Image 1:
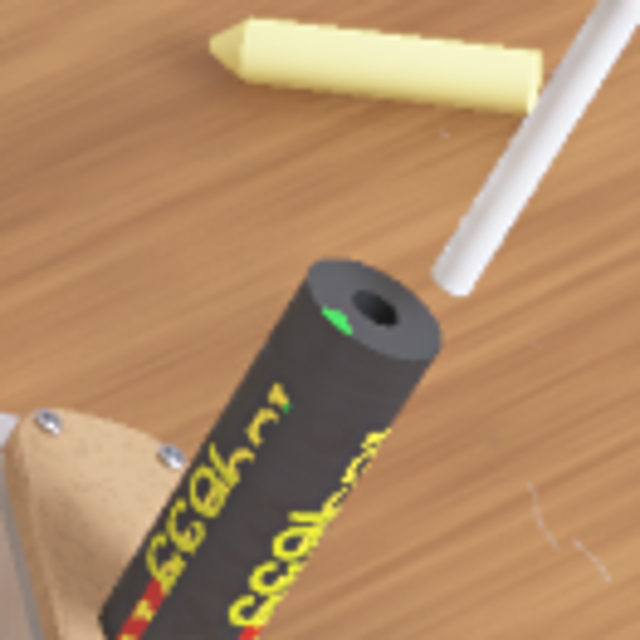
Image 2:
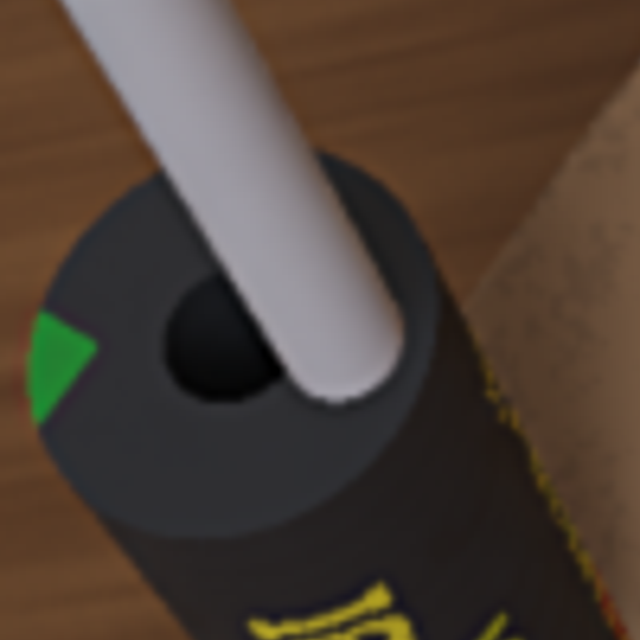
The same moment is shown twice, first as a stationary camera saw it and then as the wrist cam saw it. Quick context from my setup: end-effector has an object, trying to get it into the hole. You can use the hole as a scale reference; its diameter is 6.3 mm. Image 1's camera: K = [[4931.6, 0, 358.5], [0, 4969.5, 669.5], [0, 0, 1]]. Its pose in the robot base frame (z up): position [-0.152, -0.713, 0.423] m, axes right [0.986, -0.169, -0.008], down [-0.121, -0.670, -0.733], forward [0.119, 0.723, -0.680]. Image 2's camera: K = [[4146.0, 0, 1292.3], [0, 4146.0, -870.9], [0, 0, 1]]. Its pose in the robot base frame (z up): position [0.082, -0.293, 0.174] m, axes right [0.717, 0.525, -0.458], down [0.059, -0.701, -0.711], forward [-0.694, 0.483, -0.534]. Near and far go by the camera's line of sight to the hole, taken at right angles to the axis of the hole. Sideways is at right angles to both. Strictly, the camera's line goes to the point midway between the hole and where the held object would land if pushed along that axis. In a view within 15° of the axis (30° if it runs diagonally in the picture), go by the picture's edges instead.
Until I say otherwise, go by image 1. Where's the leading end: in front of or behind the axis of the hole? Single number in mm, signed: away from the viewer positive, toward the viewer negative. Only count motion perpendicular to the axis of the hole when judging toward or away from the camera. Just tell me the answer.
4.4
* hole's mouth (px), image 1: (375, 308)
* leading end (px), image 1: (450, 281)
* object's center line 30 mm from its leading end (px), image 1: (575, 80)
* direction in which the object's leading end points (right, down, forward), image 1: [-0.47, 0.72, 0.52]
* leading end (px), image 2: (344, 341)
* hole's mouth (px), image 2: (233, 334)
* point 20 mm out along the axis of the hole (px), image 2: (114, 150)
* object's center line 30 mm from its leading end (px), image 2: (167, 33)
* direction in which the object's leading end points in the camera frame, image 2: [0.04, 0.61, 0.79]
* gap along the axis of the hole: 6.0 mm
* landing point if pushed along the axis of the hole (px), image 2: (374, 393)
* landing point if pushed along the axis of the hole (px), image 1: (425, 319)

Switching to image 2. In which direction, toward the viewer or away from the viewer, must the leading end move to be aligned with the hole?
away
